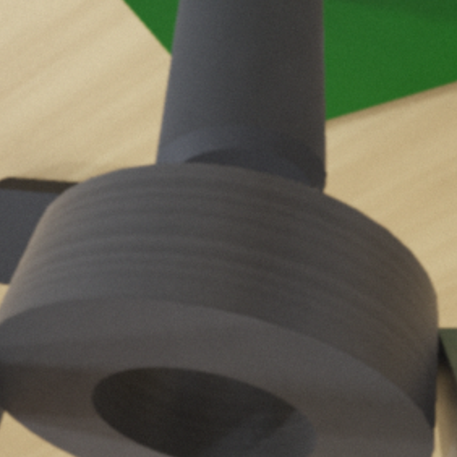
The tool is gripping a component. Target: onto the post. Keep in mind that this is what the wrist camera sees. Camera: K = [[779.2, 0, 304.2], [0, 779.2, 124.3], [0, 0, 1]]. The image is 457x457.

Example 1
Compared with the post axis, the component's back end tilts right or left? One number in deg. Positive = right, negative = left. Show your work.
Leading end at (234, 295)
10 mm back along its center line: (214, 376)
If it were straight, that would be at (229, 381)
The difference has a component of 14.5 px left
At about 9.46 px/mm, that's 14.5 / 9.46 = 1.5 mm
Its back end leans asin(1.5 / 10) = 9° that way, so its leading end points right
Final answer: -9

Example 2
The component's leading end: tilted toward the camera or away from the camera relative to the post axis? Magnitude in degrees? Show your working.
Leading end at (234, 295)
10 mm back along its center line: (214, 376)
If it were straight, that would be at (229, 381)
The difference has a component of 2.3 px toward the camera
At about 3.59 px/mm, that's 2.3 / 3.59 = 0.6 mm
Its back end leans asin(0.6 / 10) = 3° that way, so its leading end points away from the camera
Final answer: 3° away

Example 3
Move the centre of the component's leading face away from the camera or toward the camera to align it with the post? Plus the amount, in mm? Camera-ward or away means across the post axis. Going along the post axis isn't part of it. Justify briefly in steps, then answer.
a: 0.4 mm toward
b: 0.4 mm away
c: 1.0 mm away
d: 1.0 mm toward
Leading end at (234, 295), post at (240, 192)
Gap along the axis ≈ 15.0 mm
Pushed straight on, it lands at (241, 187)
Its miss has a component of 4.5 px toward the camera
Scale that way ≈ 4.46 px/mm
Offset = 4.5 / 4.46 = 1.0 mm
Final answer: c

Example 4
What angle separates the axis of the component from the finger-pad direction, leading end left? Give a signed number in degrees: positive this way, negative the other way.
-8
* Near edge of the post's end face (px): (242, 148)
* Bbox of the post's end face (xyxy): [168, 148, 311, 229]
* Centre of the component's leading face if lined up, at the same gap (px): (233, 299)
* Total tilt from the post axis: 10°
